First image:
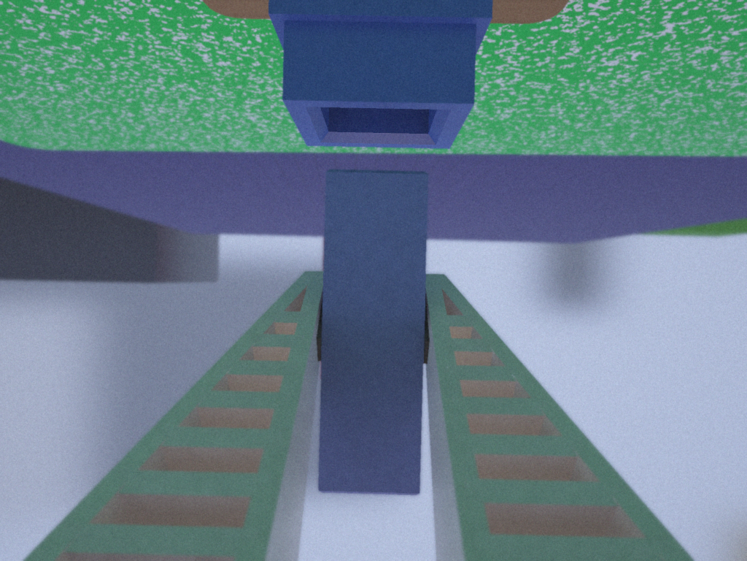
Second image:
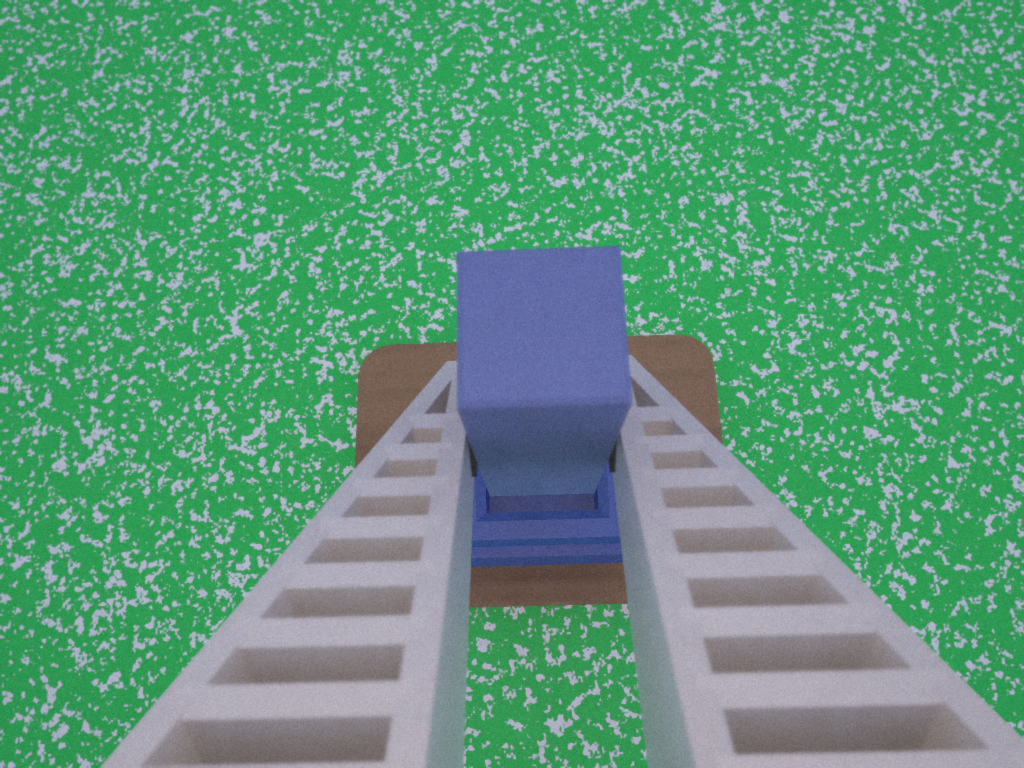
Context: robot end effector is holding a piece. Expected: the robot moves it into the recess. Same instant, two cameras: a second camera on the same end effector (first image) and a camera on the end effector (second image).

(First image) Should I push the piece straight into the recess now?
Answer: Yes. It's lined up and straight, so guide it straight in.
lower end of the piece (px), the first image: (377, 178)
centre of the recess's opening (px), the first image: (378, 128)
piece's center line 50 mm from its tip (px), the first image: (370, 460)
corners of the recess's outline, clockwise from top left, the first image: (317, 110), (439, 112), (428, 142), (328, 140)
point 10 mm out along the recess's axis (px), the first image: (376, 184)
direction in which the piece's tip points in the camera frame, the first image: [0.03, -1.00, -0.01]
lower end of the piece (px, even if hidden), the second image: (540, 444)
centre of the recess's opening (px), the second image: (540, 454)
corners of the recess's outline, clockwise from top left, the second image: (484, 402), (593, 398), (599, 508), (485, 511)
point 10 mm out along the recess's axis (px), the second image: (540, 441)
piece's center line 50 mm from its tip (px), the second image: (541, 333)
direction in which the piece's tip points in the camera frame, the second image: [0.03, 0.30, 0.95]
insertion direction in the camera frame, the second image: [0.04, 0.30, 0.95]
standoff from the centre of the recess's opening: 9 mm
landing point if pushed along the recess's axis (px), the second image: (540, 456)
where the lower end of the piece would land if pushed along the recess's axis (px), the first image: (378, 127)
